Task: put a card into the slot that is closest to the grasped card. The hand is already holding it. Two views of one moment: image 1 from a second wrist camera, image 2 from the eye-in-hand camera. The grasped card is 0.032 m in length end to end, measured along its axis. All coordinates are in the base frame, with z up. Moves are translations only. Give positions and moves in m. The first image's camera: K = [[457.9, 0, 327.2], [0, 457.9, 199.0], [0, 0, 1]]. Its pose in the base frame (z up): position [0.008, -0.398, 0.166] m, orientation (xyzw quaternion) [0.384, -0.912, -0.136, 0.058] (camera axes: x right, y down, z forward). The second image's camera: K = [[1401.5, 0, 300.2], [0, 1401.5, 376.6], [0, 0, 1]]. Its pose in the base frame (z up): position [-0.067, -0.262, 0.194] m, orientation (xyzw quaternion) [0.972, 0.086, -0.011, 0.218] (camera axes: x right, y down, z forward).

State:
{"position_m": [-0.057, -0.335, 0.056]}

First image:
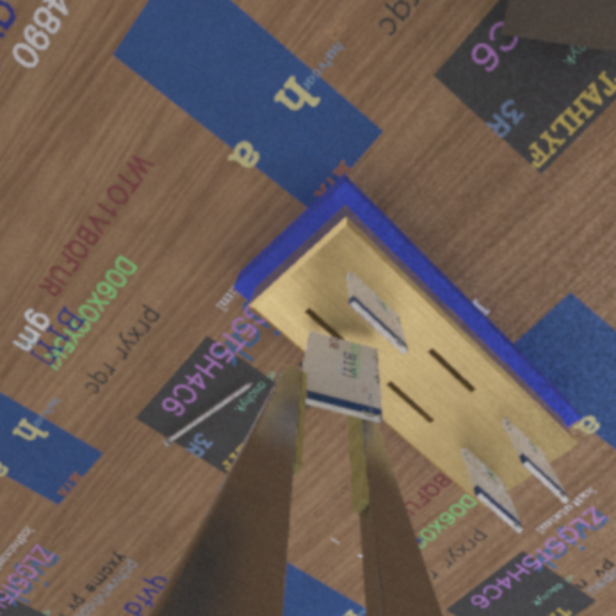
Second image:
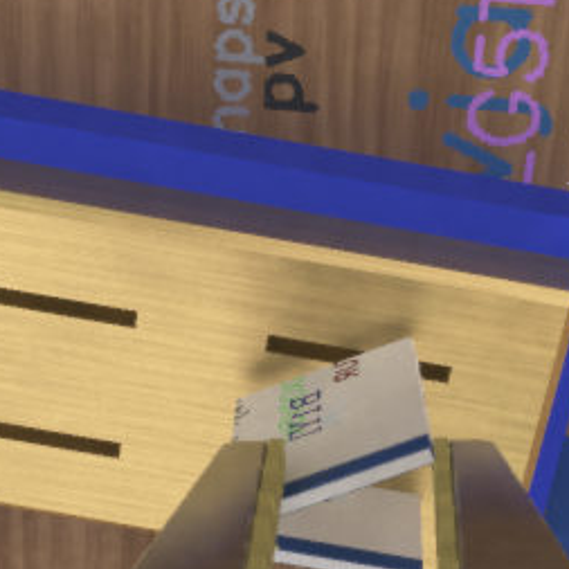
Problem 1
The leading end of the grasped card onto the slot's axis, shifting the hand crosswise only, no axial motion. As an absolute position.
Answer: [-0.053, -0.334, 0.056]
